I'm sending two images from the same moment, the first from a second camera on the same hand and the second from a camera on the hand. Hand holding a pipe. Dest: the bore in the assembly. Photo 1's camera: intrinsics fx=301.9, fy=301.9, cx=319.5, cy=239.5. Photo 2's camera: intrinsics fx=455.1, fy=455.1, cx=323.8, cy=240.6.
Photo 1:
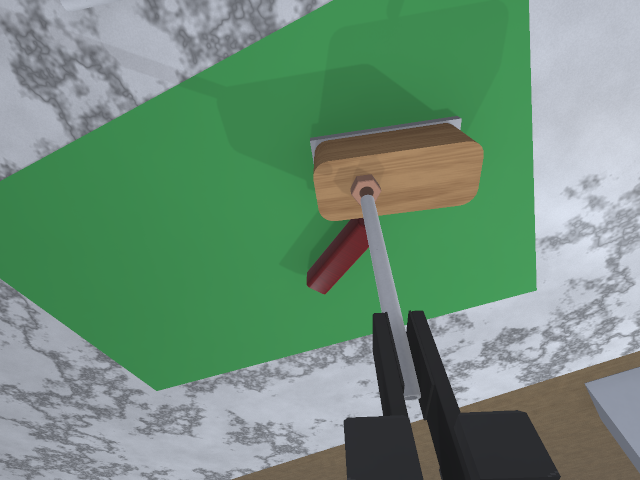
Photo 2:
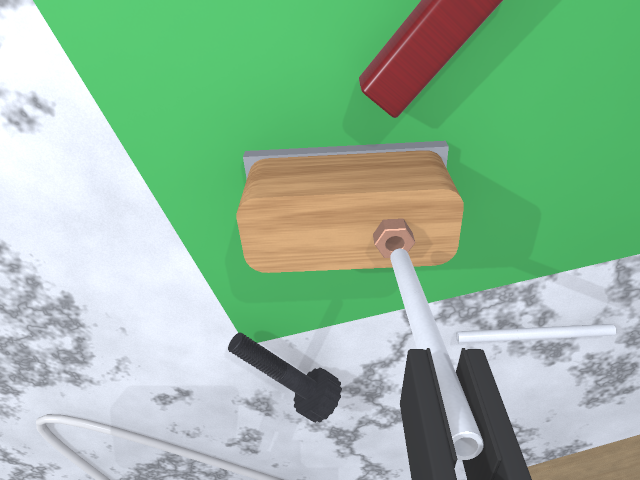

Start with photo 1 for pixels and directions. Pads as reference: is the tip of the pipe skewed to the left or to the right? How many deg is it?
1° left

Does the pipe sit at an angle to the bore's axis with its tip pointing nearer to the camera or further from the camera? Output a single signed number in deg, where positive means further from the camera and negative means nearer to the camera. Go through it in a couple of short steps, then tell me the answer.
If it were straight, the pipe would be seen about 29° from end-on
It's seen about 43° from end-on
Its rear end leans 43 - 29 = 14° further from the camera, so its tip points nearer to the camera
=> -14
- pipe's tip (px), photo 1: (367, 200)
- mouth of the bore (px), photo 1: (366, 193)
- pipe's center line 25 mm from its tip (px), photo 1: (375, 239)
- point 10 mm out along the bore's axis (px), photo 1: (369, 202)
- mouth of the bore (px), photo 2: (395, 244)
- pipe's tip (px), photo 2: (399, 257)
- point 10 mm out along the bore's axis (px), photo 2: (398, 260)
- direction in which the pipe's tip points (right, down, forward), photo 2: [0.02, -0.36, 0.93]
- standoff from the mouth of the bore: 7.6 mm
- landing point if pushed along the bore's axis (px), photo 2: (396, 244)
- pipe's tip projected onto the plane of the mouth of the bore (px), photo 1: (365, 192)
